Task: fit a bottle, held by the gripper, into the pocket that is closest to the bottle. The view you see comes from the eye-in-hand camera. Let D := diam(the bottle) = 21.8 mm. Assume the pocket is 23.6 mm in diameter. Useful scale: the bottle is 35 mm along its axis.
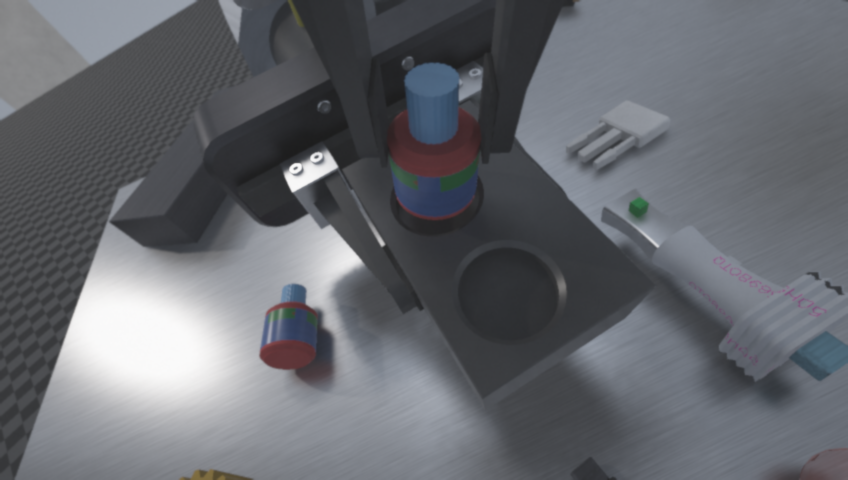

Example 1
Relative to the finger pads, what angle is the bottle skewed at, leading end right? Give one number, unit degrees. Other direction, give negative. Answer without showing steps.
+0.1
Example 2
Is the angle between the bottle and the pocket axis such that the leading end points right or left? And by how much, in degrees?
left, 7.4 degrees
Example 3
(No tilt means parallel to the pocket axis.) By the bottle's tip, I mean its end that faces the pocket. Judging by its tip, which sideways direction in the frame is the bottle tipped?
Left
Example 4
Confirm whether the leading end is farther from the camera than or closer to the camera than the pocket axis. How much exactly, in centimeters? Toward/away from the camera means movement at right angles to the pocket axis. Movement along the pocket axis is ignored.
farther, 0.02 cm
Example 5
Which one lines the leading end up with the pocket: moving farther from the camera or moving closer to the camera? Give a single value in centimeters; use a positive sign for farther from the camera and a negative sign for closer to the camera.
-0.02
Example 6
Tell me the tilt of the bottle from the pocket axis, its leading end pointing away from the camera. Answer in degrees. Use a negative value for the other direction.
-1.9
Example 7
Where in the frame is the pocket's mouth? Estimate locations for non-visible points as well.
(436, 195)
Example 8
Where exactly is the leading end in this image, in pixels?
(435, 191)
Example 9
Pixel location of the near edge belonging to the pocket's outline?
(444, 230)
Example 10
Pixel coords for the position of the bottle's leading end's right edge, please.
(467, 186)
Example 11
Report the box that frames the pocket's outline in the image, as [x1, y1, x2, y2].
[395, 162, 478, 231]
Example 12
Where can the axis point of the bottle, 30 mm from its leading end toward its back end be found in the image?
(432, 99)
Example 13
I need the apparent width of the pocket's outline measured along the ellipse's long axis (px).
85 px
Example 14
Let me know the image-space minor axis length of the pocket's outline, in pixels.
68 px
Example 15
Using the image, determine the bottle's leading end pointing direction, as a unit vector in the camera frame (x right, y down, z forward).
[0.04, 0.53, 0.85]
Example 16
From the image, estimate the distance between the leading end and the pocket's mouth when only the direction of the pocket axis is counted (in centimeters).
0.13 cm
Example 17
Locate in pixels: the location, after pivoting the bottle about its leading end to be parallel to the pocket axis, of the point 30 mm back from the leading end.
(415, 106)
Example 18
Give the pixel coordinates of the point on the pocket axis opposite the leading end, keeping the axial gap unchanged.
(435, 192)
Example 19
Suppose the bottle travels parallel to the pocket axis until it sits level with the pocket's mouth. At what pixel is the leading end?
(436, 194)
